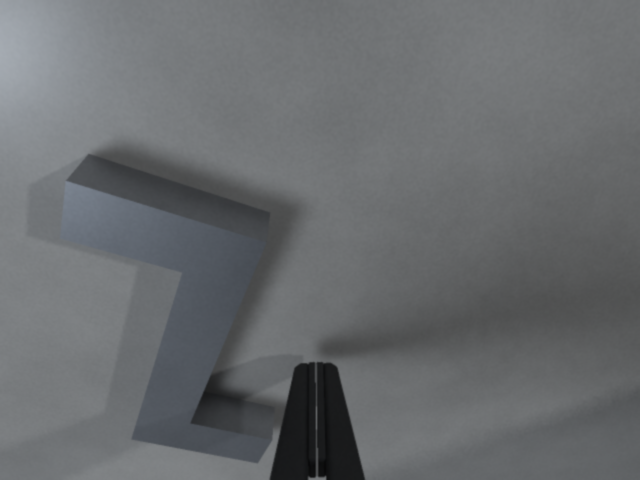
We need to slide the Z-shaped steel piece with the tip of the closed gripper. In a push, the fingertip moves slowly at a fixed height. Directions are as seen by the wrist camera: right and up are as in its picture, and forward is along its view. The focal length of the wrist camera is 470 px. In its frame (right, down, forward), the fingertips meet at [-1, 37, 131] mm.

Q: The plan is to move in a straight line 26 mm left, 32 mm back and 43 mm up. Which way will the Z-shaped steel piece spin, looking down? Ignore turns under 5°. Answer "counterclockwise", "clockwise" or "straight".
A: counterclockwise

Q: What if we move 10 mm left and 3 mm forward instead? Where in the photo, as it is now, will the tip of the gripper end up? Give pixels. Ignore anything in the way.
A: [282, 368]

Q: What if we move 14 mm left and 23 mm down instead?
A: [266, 454]
